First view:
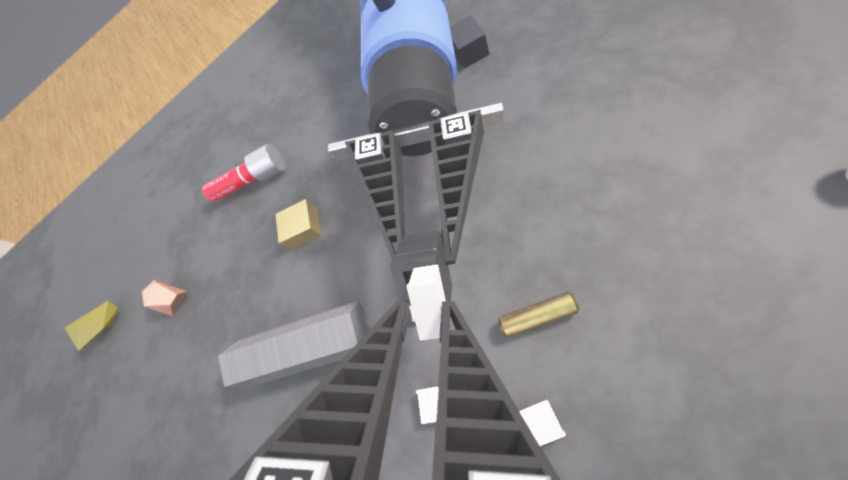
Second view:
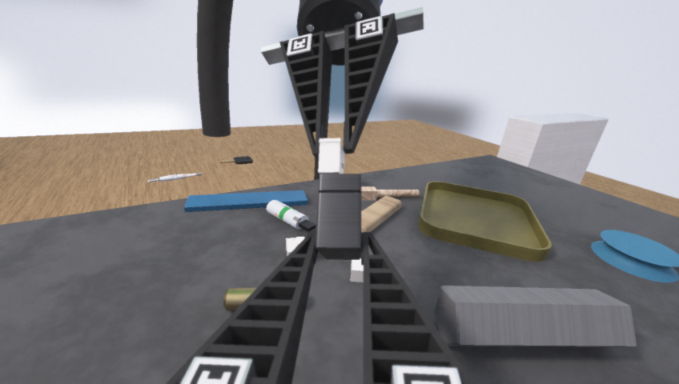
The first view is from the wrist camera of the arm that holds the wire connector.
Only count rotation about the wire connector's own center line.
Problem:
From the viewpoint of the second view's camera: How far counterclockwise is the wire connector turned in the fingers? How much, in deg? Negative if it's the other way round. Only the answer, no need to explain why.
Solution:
-11
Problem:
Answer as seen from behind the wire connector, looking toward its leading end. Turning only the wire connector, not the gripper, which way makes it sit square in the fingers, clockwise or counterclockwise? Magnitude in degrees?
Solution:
11 degrees clockwise
